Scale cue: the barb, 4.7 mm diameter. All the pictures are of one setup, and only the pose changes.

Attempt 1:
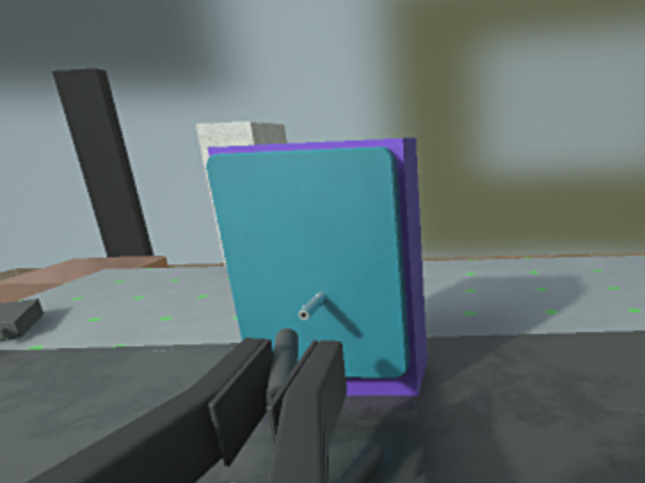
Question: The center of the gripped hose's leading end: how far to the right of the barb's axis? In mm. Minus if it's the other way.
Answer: -1
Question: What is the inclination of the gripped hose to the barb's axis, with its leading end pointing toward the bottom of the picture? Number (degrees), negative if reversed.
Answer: -1
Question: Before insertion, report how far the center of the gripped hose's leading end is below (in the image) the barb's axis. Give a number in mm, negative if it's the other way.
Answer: 3
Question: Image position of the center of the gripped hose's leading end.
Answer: (287, 338)

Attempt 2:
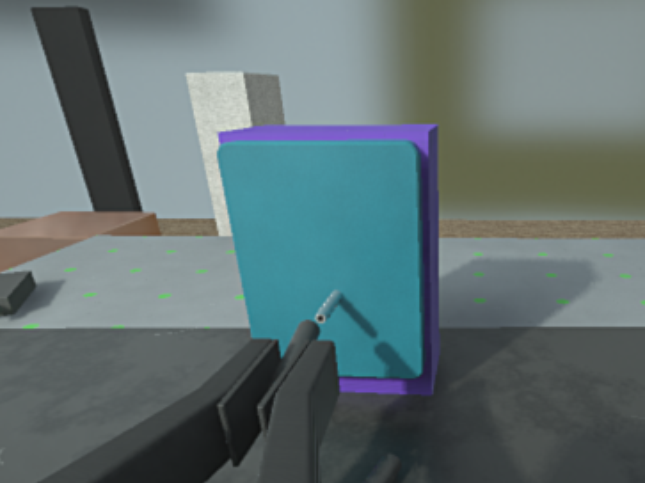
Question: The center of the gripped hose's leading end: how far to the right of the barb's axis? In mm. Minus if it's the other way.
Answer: -2
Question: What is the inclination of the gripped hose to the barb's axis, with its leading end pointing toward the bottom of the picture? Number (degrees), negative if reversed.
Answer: -6
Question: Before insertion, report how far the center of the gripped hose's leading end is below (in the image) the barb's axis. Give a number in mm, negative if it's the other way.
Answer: 1
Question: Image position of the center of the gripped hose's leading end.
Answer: (309, 329)

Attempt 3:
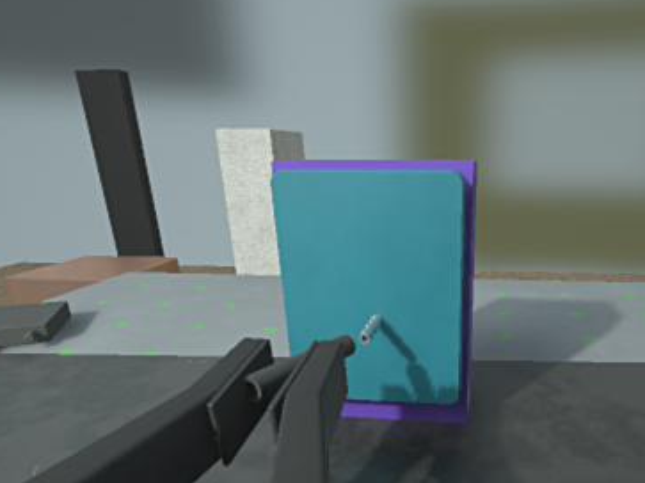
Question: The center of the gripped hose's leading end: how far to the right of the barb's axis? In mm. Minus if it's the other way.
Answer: -4
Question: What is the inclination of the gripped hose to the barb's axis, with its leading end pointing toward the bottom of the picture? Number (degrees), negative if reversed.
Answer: 2
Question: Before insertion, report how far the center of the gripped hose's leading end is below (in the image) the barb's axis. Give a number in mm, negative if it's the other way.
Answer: -1
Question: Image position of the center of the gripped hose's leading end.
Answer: (347, 345)
